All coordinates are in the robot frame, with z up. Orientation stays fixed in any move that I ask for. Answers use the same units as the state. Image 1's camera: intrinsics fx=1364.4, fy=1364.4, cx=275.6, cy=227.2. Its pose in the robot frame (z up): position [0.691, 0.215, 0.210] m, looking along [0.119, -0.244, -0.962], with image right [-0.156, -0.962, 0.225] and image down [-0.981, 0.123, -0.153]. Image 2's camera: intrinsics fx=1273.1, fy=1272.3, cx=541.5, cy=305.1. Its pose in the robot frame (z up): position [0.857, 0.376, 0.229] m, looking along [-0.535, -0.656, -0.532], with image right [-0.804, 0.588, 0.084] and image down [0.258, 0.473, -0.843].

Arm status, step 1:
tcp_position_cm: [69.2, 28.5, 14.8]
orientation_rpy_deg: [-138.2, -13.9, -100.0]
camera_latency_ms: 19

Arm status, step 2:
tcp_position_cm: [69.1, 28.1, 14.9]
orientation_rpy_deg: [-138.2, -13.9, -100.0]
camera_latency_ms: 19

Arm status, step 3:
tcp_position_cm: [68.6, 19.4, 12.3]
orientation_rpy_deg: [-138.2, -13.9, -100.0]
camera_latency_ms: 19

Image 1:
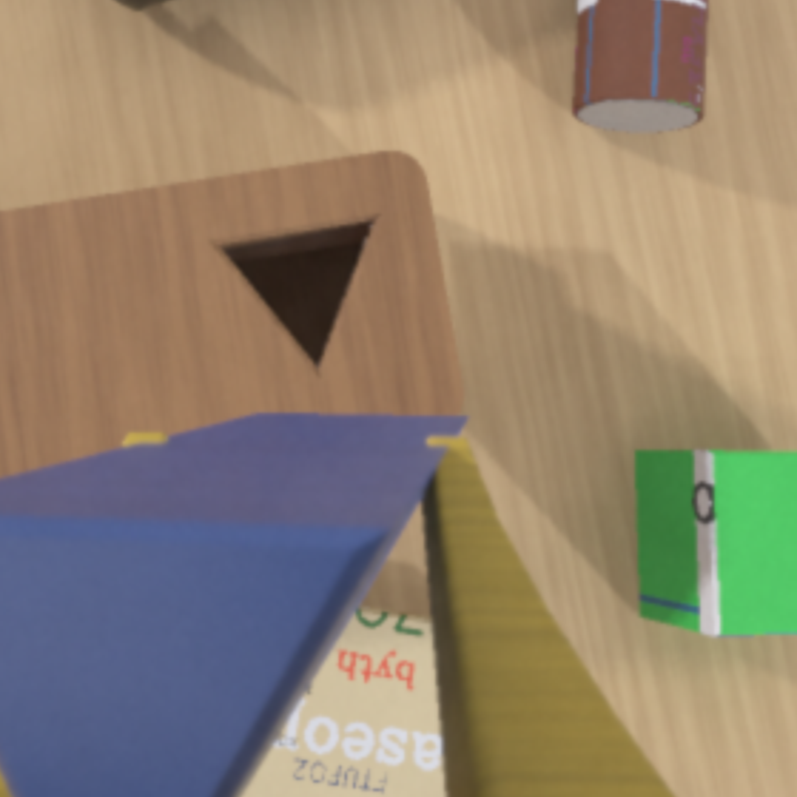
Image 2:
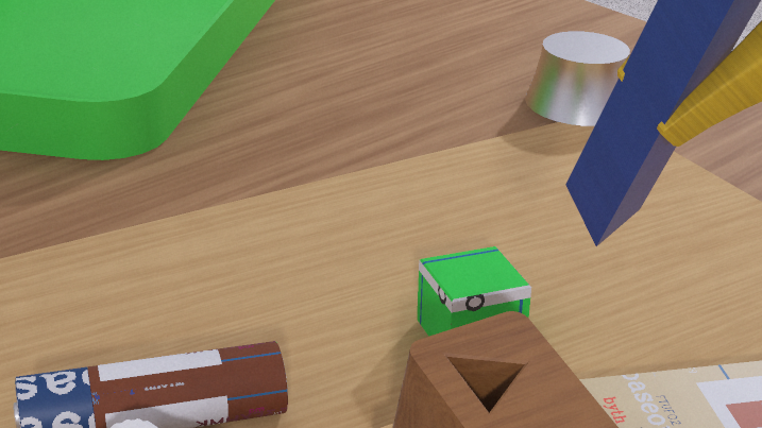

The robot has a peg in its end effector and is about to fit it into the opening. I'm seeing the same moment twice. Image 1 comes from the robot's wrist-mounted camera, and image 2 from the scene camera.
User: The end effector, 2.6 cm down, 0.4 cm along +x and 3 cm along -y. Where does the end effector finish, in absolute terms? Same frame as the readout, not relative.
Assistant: [69.0, 16.4, 9.7]
